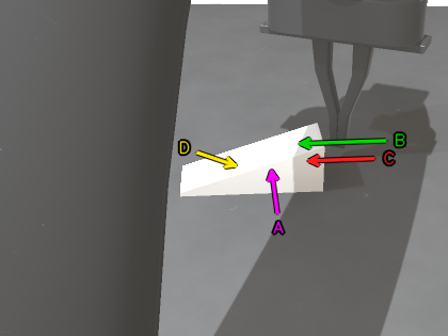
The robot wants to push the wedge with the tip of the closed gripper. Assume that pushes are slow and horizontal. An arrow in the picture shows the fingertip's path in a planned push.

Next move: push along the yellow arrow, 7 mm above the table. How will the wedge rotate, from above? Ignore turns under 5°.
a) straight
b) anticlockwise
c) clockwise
b
